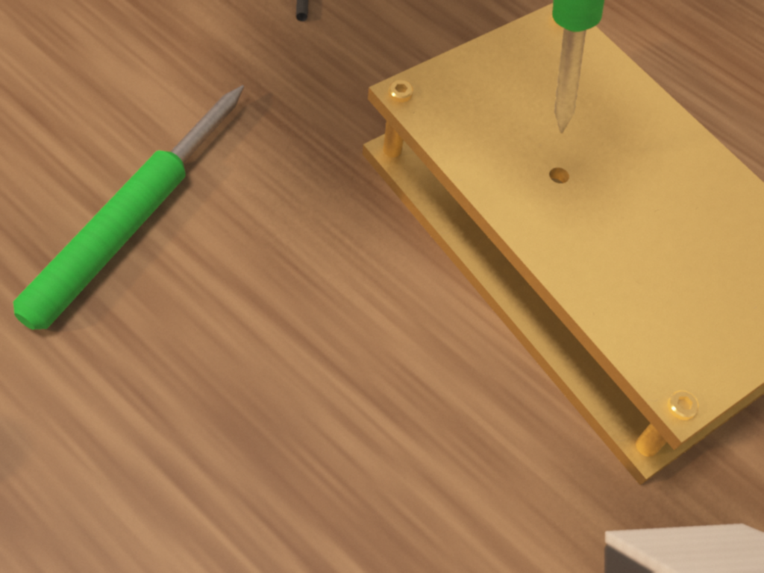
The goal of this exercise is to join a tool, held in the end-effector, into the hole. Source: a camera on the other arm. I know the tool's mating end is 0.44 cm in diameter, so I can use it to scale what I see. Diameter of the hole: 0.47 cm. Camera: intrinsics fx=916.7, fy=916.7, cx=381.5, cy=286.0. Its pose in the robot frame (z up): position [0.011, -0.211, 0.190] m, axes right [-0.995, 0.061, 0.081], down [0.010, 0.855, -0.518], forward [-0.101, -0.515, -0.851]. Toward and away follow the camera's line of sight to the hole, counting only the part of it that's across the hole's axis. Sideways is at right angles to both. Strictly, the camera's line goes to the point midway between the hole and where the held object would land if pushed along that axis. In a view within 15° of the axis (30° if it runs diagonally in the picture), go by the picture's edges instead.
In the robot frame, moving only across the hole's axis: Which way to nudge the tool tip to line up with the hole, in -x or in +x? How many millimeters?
2.4 mm -x

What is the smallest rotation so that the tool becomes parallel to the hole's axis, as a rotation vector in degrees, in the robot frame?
[-4, -9, 0]

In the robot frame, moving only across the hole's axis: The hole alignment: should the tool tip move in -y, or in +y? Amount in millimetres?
1.9 mm +y

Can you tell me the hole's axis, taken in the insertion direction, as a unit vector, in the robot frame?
[0.00, 0.00, -1.00]

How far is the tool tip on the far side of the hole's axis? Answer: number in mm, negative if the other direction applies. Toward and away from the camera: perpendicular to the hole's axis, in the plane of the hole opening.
0.7

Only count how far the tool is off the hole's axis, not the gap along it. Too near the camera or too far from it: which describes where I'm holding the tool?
Too far from it.

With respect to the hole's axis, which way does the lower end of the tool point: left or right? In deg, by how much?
9° right

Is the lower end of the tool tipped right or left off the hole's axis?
right
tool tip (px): x=561, y=132
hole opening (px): x=559, y=175
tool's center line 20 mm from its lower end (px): x=570, y=63
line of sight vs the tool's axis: 44°
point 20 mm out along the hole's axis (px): x=582, y=117
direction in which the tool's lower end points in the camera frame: [0.07, 0.56, 0.82]
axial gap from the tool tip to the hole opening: 12.8 mm
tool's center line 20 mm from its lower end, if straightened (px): x=586, y=67
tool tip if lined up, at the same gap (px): x=573, y=139
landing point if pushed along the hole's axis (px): x=548, y=168
